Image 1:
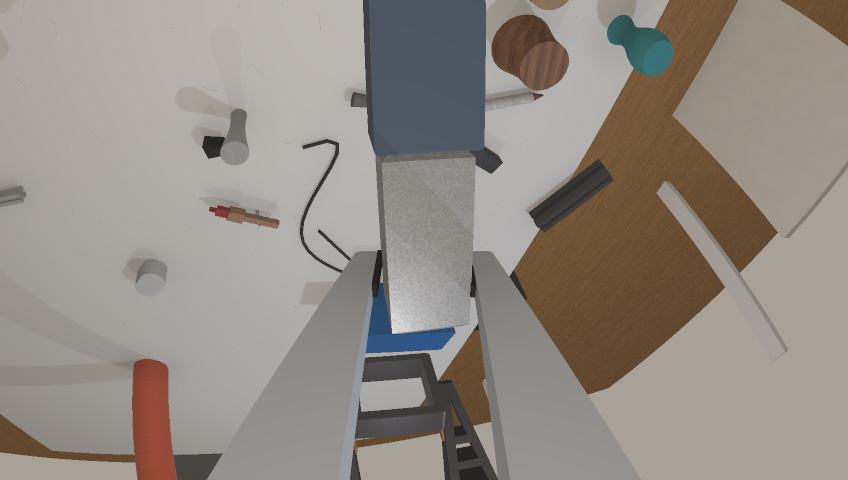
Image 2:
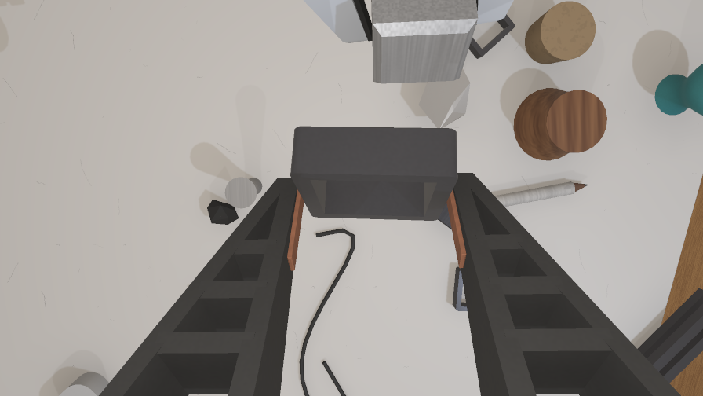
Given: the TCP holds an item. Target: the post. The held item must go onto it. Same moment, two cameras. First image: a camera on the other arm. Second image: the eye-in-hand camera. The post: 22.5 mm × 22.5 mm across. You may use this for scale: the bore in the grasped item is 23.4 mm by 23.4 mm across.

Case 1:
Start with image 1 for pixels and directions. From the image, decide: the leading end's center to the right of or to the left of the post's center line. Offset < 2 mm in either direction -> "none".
Left
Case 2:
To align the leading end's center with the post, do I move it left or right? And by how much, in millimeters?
11 mm right
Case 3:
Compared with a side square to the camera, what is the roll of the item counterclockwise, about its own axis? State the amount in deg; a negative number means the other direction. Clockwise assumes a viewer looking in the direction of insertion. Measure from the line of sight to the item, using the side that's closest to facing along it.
-7
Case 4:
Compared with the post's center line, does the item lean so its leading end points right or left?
Right
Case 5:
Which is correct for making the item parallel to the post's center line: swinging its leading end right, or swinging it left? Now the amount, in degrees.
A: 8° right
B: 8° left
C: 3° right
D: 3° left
D
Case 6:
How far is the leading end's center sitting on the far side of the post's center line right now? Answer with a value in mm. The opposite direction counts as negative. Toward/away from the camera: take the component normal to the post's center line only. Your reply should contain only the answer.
-4
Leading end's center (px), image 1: [393, 383]
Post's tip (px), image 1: [424, 312]
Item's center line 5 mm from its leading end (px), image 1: [393, 393]
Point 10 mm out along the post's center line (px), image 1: [424, 337]
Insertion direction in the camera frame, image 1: [-0.02, -0.90, -0.43]
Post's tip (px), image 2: [420, 60]
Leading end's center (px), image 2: [374, 158]
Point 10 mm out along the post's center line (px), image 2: [422, 97]
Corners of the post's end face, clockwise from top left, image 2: [381, 36], [467, 33], [453, 80], [381, 83]
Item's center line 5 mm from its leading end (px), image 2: [374, 180]
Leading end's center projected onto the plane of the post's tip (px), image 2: [372, 55]
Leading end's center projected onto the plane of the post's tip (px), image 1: [388, 322]
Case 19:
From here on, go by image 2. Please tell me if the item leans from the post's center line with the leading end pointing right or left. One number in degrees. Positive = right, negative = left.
3
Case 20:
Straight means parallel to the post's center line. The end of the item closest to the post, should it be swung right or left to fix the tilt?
It should be swung left.
